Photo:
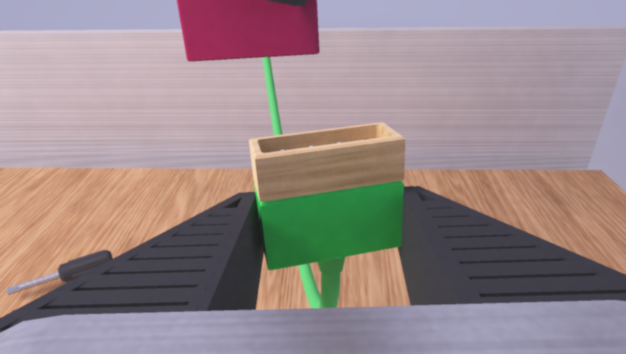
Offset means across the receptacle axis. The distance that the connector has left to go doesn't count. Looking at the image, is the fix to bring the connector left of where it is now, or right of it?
The fix is to bring it right.
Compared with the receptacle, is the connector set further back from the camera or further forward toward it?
Further back
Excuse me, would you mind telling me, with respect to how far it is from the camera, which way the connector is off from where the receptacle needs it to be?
Too far from the camera
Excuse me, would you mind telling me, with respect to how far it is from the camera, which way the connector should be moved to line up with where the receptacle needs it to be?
Nearer the camera
